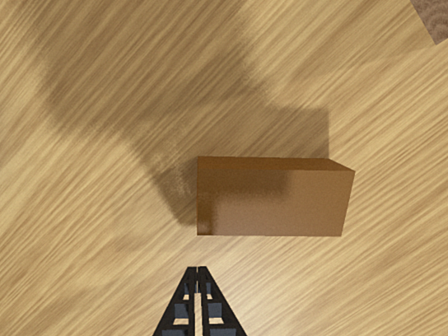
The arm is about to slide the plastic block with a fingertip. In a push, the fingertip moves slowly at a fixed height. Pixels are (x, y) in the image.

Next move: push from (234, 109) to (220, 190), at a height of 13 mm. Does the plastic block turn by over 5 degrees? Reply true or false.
true
